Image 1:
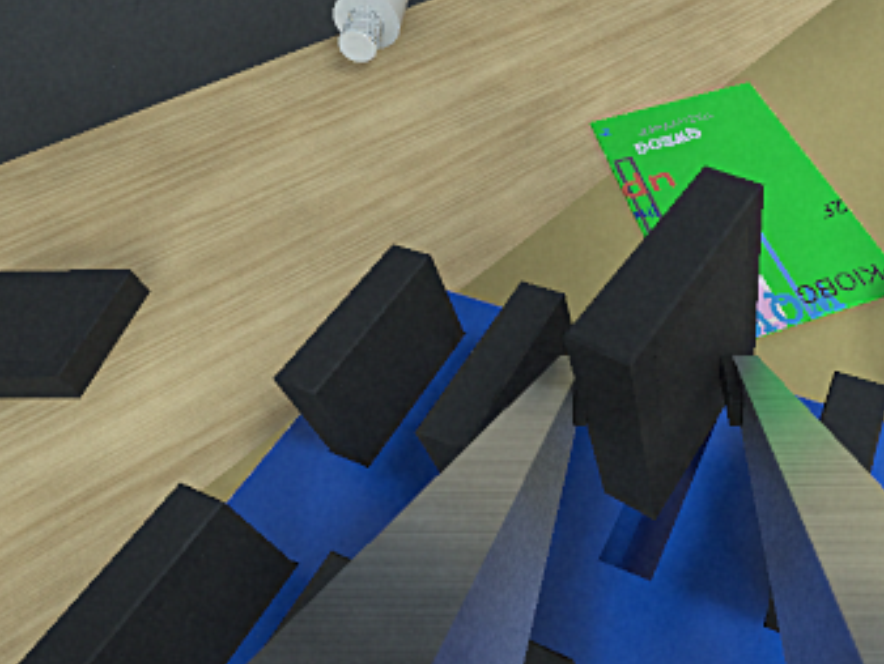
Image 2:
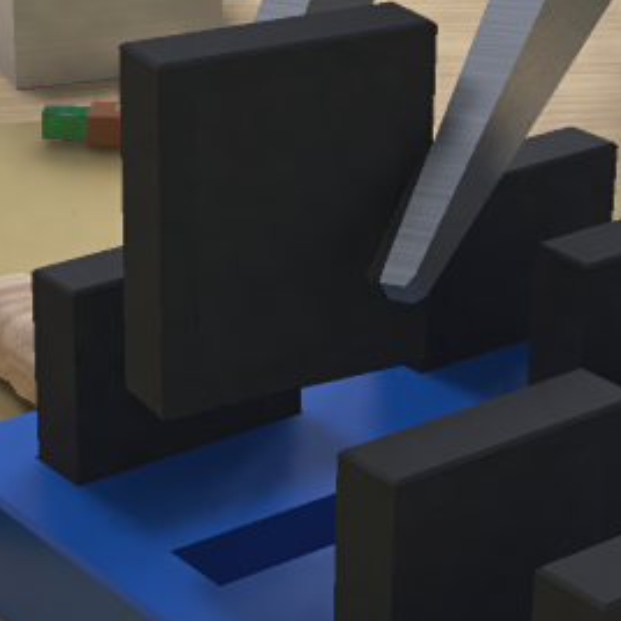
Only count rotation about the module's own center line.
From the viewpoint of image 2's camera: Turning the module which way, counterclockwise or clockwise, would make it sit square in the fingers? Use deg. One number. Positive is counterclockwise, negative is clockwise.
+30.6
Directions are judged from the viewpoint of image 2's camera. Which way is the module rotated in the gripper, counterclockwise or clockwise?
clockwise
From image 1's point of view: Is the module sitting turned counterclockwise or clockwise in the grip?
clockwise
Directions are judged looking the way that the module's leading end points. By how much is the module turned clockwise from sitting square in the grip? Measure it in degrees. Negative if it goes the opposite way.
+30.6
